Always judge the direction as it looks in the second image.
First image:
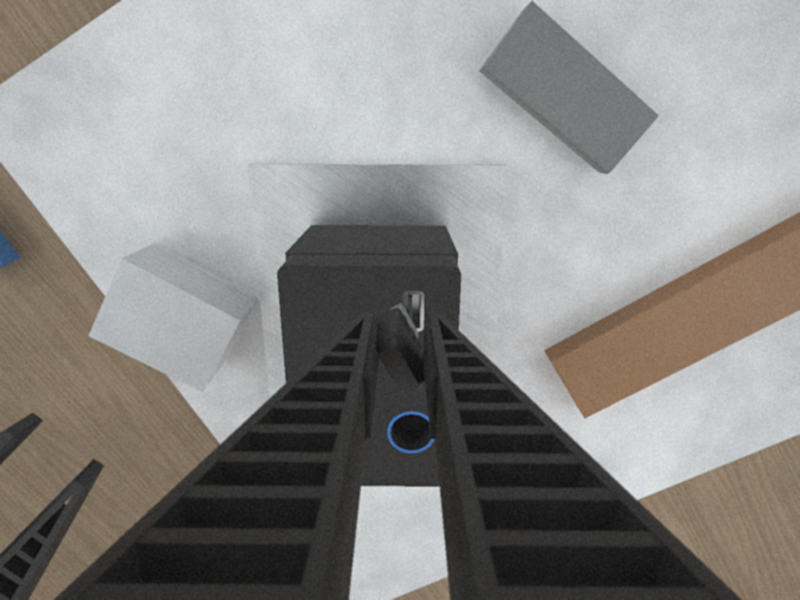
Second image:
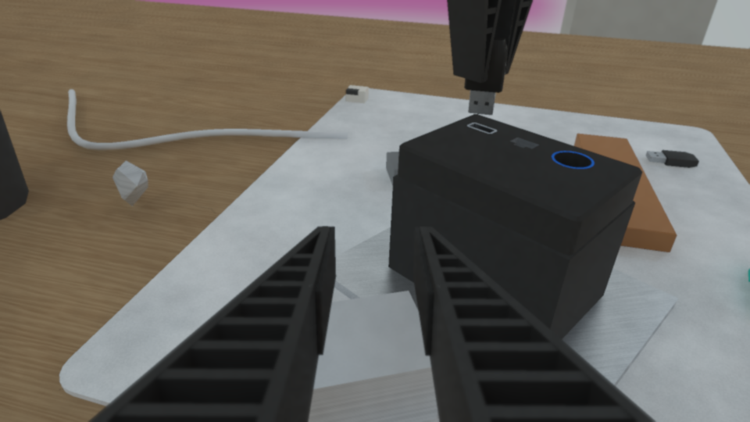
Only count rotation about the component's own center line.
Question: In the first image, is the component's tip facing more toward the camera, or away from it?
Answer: Away
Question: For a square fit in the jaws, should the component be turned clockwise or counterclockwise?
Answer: Clockwise
